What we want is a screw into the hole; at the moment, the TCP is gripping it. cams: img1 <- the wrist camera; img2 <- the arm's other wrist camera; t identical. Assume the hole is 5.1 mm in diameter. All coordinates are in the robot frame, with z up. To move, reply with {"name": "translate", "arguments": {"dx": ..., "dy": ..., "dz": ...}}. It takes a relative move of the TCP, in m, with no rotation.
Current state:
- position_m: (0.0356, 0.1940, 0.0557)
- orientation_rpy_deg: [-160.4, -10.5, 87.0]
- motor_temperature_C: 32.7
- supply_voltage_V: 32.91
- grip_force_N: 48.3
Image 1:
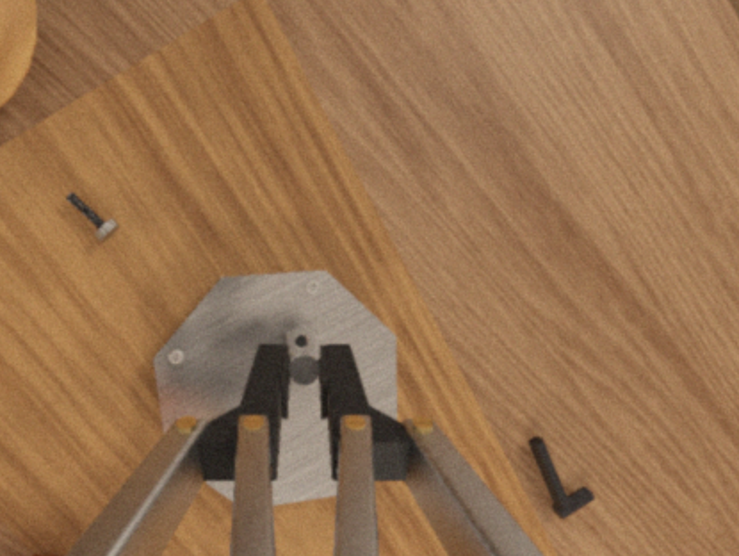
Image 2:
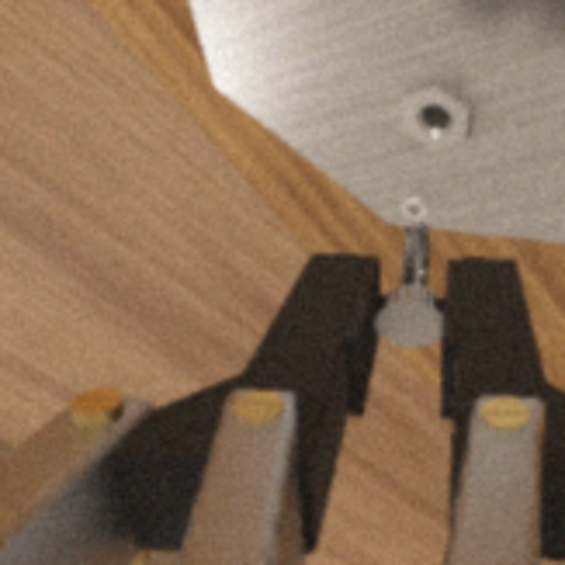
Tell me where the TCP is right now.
(0.0356, 0.1940, 0.0557)
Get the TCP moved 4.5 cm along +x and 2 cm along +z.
{"name": "translate", "arguments": {"dx": 0.0450, "dy": 0.0000, "dz": 0.0200}}
